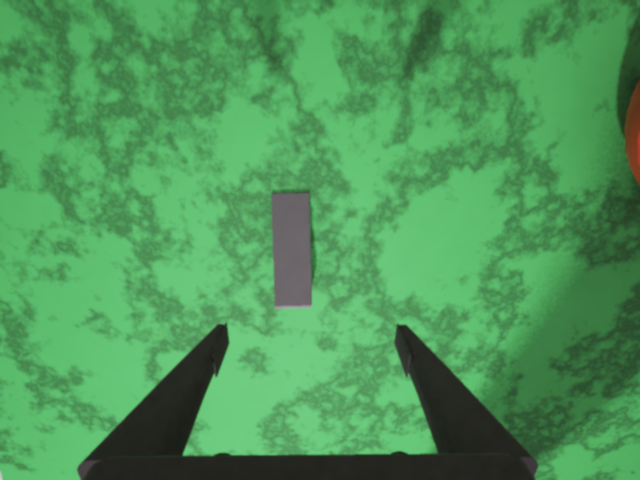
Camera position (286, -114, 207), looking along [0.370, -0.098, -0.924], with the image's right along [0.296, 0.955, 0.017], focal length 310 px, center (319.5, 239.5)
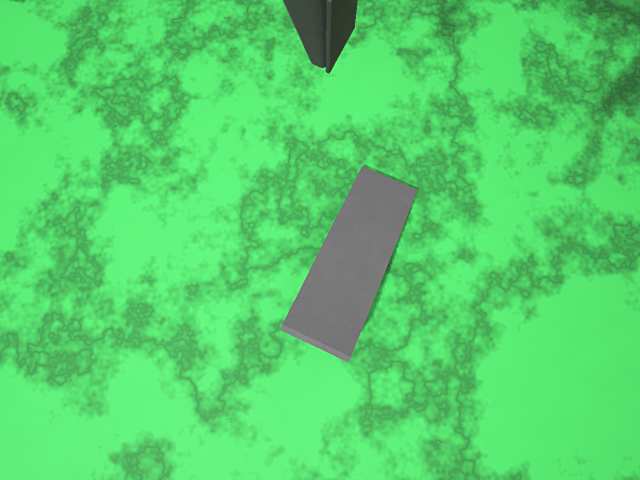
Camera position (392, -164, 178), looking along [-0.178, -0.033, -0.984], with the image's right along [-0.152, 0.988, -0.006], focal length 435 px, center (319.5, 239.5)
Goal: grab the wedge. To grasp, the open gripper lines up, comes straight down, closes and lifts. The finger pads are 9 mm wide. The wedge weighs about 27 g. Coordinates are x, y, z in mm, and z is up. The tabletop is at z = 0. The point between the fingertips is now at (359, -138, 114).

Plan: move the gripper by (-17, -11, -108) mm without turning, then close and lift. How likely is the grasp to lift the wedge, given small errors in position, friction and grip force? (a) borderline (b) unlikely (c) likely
c

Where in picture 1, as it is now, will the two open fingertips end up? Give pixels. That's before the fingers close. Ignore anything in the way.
(244, 211) and (336, 212)
